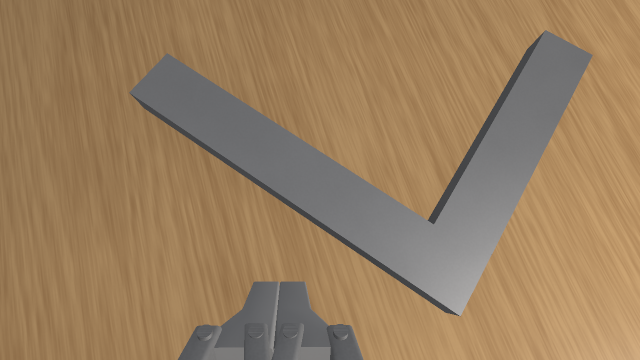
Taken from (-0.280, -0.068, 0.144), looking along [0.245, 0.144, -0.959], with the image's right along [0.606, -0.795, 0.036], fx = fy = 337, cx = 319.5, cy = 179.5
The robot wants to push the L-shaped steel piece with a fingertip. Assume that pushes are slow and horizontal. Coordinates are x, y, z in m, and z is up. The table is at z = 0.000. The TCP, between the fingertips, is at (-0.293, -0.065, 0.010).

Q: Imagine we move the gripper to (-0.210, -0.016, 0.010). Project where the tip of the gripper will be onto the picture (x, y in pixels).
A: (312, 78)

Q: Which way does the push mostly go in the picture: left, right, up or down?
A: up

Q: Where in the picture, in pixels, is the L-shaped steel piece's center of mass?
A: (390, 160)

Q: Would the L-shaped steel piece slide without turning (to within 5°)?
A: No.
